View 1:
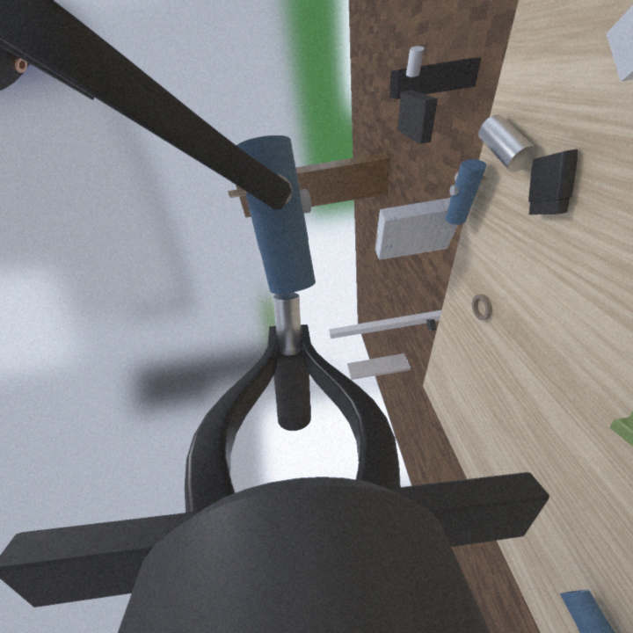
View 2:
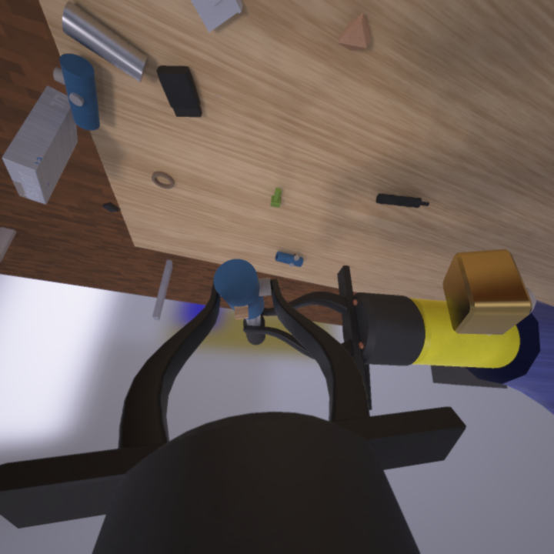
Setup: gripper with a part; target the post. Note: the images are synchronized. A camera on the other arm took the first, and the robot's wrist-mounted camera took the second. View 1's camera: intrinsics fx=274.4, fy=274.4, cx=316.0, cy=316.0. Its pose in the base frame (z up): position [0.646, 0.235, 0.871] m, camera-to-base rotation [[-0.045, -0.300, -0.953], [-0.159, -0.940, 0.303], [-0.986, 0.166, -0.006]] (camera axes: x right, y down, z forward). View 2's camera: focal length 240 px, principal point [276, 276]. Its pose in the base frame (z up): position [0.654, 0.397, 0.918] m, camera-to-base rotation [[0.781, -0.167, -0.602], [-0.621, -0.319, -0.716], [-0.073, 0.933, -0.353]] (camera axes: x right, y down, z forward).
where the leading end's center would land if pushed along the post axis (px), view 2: [250, 306]
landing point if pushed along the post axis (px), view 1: [293, 294]
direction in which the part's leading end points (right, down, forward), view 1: [0.17, 0.92, 0.34]
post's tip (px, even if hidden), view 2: [252, 310]
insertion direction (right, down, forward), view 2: [-0.03, 0.47, 0.88]
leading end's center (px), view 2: [249, 304]
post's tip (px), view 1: [286, 295]
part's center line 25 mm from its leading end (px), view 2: [244, 295]
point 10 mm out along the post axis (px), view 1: [284, 273]
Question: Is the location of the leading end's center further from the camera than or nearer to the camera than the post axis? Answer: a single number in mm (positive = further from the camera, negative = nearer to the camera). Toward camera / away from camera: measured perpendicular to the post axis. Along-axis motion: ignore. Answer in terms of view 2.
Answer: 3.3
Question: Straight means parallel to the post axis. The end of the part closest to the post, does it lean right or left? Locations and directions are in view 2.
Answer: It leans right.
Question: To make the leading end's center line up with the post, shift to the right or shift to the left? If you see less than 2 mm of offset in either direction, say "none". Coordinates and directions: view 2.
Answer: none
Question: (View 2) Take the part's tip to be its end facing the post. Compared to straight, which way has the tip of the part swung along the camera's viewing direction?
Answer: Away from the camera
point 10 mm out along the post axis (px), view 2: [251, 305]
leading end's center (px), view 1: [292, 286]
